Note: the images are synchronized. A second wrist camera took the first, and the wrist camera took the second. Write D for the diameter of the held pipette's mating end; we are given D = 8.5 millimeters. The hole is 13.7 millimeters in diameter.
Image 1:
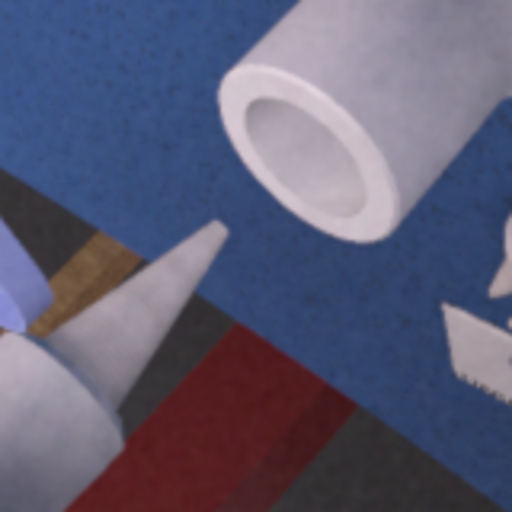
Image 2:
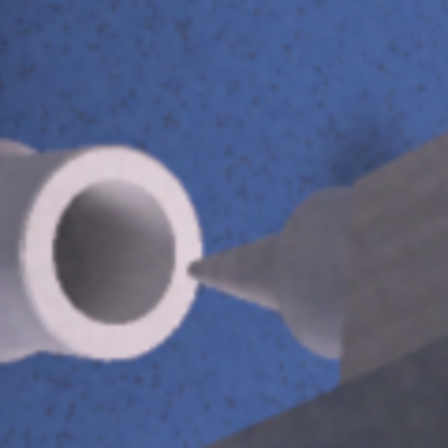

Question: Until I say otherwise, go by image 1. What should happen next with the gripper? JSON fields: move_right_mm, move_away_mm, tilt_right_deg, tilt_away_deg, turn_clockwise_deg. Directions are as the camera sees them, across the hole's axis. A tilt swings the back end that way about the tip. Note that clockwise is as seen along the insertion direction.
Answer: {"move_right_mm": 1.2, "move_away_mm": 1.6, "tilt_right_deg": 0, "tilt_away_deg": 0, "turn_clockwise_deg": 0}
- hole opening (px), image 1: (304, 158)
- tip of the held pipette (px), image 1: (220, 228)
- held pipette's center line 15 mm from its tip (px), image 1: (101, 352)
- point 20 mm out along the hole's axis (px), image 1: (159, 312)
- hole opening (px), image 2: (116, 252)
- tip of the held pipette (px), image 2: (195, 270)
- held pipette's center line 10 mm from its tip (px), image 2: (264, 271)
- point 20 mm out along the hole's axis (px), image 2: (242, 253)
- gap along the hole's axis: 11.3 mm
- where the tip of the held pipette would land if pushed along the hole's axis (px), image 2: (127, 268)
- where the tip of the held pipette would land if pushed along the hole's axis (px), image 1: (300, 143)
